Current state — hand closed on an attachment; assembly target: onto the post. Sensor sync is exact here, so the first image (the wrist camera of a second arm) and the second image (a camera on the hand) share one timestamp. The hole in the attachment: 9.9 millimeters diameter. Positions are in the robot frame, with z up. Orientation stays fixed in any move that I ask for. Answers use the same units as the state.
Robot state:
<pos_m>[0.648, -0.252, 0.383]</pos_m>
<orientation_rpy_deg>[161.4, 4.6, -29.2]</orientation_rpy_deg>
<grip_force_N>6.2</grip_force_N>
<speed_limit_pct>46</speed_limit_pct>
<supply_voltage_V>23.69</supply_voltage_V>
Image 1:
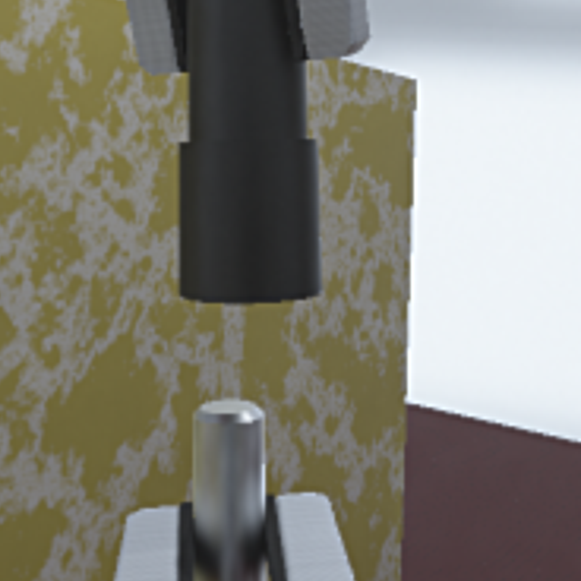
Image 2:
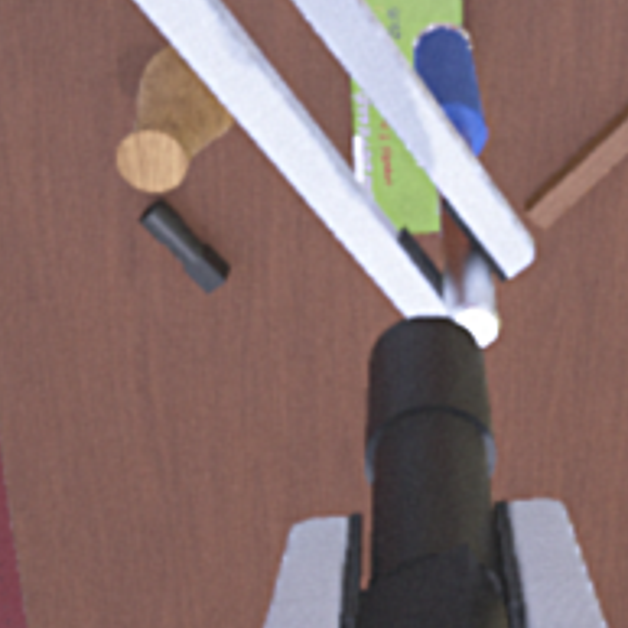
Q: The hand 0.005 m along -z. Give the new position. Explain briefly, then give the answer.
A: Now at [0.648, -0.252, 0.383]
Move by [0.000, 0.000, -0.005]
x: 0.648 + 0.000 = 0.648
y: -0.252 + 0.000 = -0.252
z: 0.383 - 0.005 = 0.378
=> [0.648, -0.252, 0.378]
